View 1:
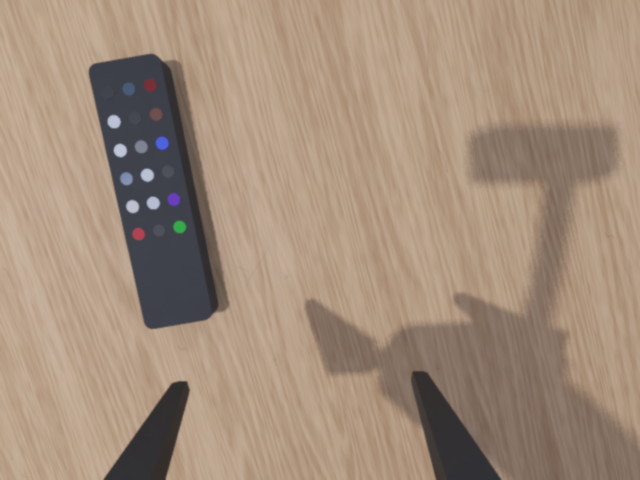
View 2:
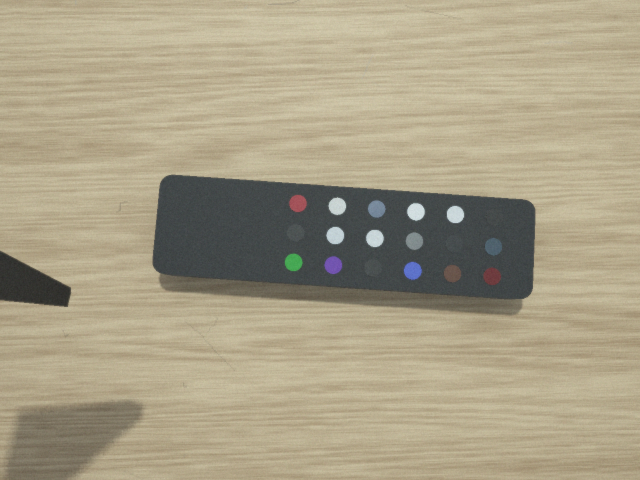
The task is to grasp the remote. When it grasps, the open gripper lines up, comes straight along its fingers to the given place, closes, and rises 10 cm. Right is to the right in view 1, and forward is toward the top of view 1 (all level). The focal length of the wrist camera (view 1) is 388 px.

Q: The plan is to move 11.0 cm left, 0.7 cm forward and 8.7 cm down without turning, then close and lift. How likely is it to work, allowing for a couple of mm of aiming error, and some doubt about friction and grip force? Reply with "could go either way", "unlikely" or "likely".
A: unlikely
